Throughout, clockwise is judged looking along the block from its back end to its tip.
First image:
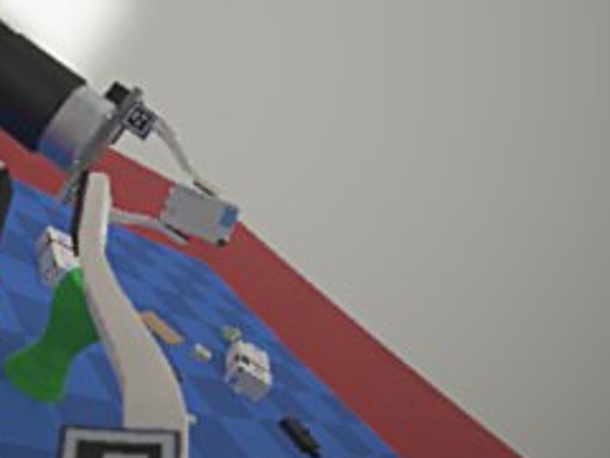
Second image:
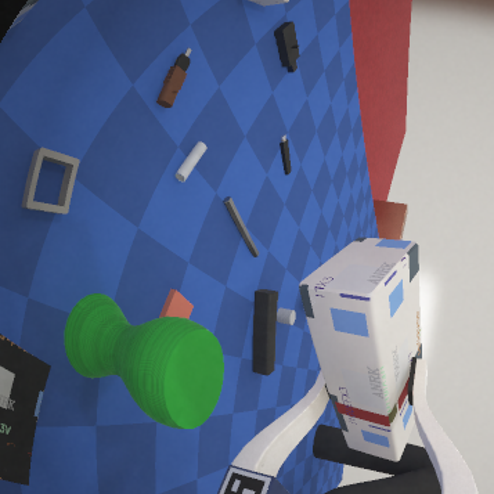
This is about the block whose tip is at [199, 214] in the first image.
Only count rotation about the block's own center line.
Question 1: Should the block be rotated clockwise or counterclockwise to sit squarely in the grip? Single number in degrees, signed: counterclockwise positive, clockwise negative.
+13
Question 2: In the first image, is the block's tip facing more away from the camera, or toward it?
toward
